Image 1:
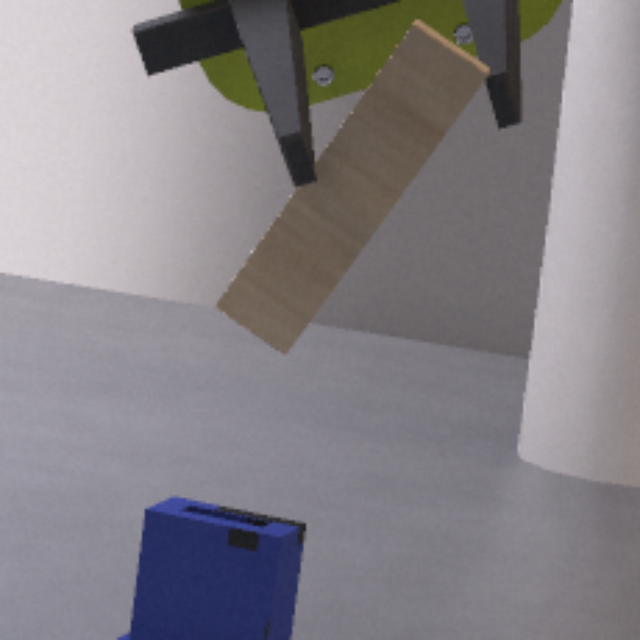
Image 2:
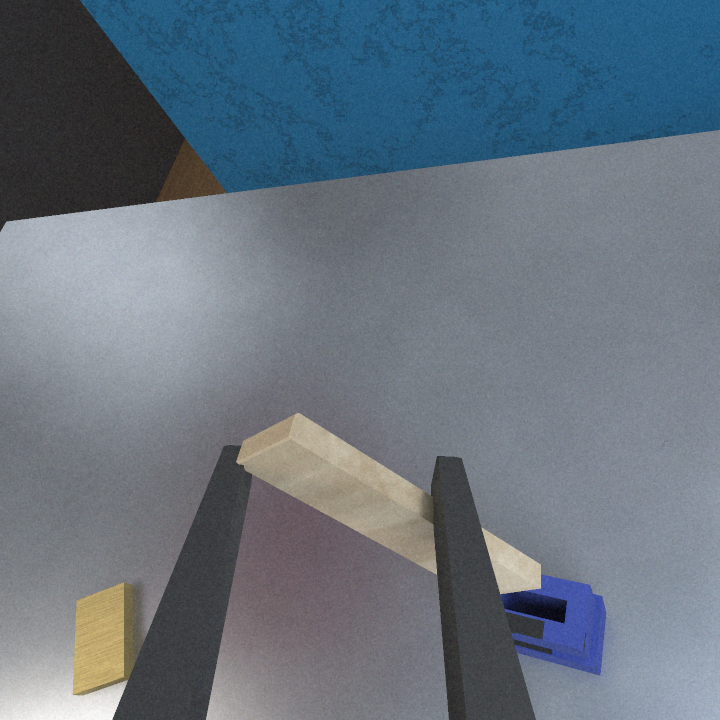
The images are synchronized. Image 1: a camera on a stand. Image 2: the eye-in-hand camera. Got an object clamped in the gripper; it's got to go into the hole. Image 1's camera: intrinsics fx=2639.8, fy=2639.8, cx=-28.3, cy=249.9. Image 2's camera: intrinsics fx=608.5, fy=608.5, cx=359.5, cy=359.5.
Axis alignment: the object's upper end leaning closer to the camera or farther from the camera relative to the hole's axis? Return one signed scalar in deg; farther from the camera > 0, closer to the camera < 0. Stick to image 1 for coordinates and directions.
-15

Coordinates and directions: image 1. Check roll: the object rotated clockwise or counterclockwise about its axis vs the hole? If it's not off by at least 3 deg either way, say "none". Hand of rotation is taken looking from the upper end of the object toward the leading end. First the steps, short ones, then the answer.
Across its leading end, its midline runs from [218, 304] to [285, 351]
Matched to the hole, that would run from [220, 302] to [283, 353]
So it's rolled about 12° counterclockwise
Answer: counterclockwise

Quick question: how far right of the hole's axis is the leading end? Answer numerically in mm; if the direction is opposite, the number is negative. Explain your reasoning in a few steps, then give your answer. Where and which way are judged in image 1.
Leading end at [251, 328], hole at [226, 516]
Gap along the axis ≈ 40.4 mm
Pushed straight in, it lands at [227, 515]
Its miss has a component of 1.5 px right
Scale that way ≈ 4.76 px/mm
Offset = 1.5 / 4.76 = 0.3 mm
Answer: 0.3
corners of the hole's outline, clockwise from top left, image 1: [179, 510], [189, 505], [272, 522], [263, 527]
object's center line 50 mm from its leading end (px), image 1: [386, 139]
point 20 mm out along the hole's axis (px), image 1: [237, 423]
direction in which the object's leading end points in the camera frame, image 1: [-0.50, 0.78, 0.38]
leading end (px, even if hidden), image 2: [509, 581]
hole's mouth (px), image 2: [532, 604]
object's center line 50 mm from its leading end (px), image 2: [357, 493]
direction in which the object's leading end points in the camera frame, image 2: [0.73, 0.52, 0.45]
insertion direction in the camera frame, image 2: [0.36, 0.48, 0.80]
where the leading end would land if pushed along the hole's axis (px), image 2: [532, 607]

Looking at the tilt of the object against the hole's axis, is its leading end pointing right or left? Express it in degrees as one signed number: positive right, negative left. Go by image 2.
26

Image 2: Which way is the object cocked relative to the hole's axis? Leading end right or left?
right
